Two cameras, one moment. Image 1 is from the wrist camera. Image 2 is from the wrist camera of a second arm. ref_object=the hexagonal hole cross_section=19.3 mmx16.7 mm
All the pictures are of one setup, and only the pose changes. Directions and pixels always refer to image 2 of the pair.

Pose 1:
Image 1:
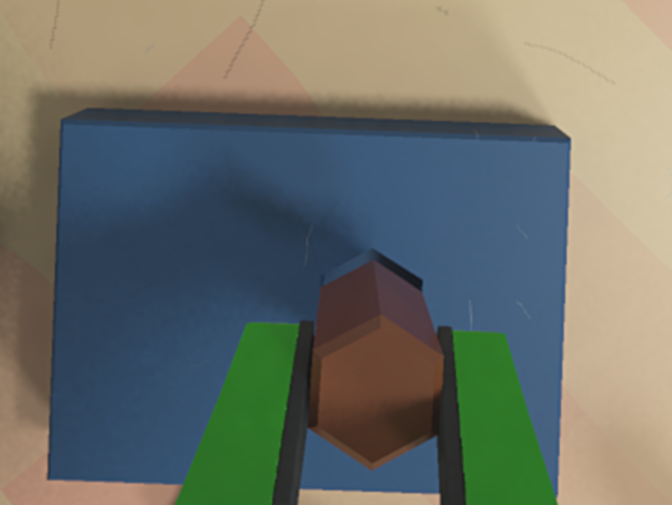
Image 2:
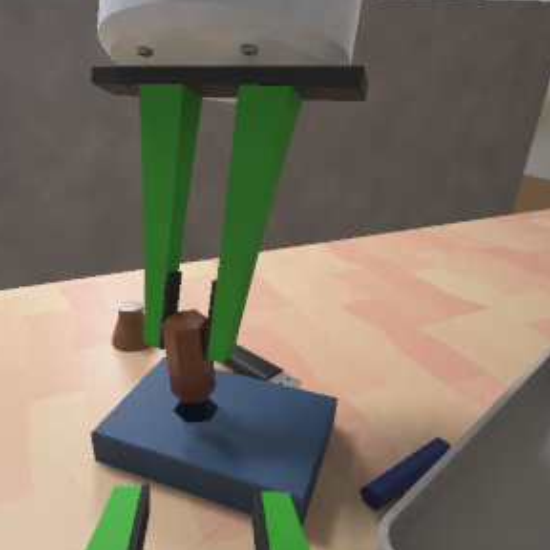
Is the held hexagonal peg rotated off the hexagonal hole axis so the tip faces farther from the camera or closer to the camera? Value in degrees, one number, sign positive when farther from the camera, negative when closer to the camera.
+4
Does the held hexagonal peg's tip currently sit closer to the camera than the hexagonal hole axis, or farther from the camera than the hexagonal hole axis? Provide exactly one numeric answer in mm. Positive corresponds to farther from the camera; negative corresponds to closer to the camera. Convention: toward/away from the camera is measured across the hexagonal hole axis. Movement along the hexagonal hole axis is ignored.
-1.7
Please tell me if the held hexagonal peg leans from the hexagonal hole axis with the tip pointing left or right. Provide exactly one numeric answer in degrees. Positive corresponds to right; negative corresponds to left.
+4
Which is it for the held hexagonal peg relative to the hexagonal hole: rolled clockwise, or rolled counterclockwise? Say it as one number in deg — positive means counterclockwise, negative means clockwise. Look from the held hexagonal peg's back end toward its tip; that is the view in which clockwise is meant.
-1

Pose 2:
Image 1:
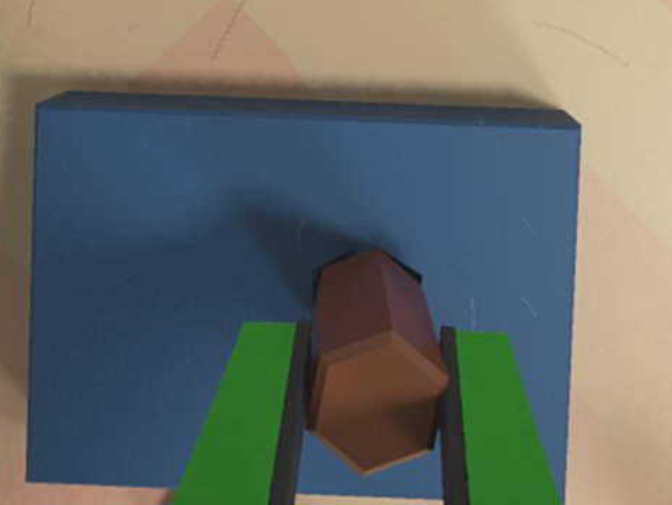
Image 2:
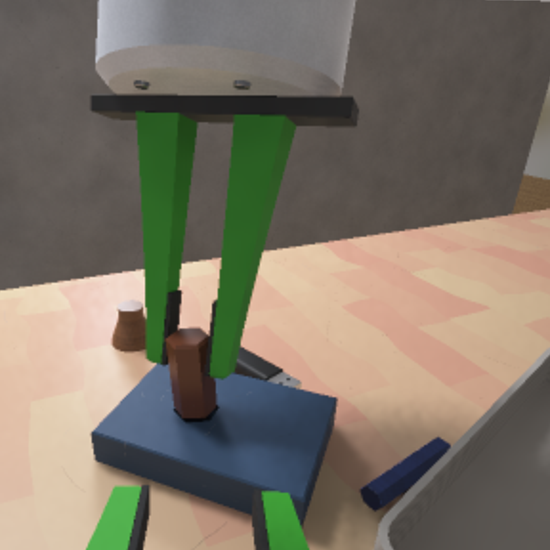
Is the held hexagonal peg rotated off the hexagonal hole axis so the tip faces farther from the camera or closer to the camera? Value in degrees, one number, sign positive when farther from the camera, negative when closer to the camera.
-1
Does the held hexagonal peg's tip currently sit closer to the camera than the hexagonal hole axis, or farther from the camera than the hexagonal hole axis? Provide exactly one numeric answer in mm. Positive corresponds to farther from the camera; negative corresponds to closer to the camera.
-0.3
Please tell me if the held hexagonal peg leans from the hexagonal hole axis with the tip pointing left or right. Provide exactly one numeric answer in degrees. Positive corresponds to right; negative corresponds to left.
+4
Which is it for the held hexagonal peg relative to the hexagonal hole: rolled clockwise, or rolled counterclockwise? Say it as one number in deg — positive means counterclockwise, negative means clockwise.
-9

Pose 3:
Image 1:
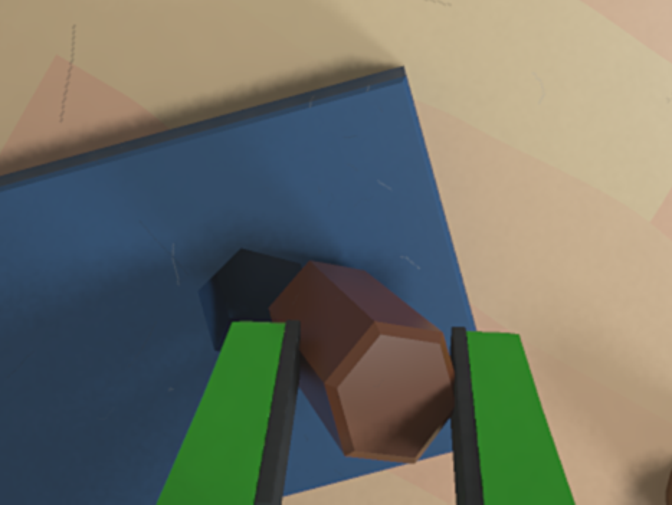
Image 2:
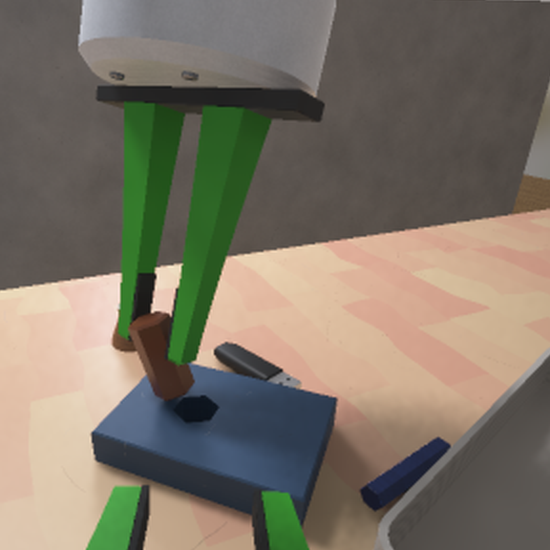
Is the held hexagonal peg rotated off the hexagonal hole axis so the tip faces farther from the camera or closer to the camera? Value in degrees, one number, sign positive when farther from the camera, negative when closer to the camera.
-10
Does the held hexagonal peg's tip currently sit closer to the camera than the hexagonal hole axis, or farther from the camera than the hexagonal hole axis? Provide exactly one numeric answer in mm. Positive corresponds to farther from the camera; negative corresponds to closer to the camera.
+6.9
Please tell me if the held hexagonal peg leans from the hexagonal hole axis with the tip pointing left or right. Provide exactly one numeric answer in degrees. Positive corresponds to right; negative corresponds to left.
+17
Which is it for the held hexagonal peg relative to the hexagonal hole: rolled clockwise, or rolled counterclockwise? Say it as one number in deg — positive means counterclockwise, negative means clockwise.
0
